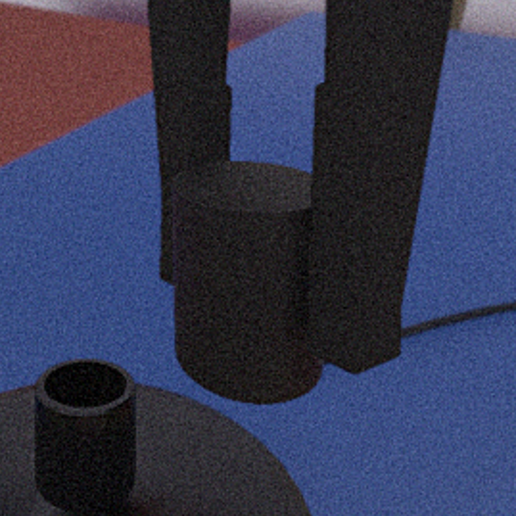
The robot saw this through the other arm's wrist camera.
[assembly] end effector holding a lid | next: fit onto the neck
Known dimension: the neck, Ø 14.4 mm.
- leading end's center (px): (246, 353)
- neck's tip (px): (85, 383)
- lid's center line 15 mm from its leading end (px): (247, 252)
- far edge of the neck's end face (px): (92, 357)
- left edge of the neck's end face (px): (35, 379)
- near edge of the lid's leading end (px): (258, 406)
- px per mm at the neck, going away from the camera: 4.0
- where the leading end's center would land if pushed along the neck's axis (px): (245, 390)
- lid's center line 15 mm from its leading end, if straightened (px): (247, 246)

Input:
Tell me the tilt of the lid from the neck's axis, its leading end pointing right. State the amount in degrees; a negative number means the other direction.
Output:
1.3

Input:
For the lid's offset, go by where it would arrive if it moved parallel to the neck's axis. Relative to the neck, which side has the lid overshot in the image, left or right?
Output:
Right

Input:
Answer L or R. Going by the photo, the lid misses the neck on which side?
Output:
R

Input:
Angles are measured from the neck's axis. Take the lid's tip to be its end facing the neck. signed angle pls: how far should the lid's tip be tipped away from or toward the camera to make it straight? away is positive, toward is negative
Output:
-9.1°

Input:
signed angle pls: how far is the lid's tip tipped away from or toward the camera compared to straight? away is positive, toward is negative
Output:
+9.1°
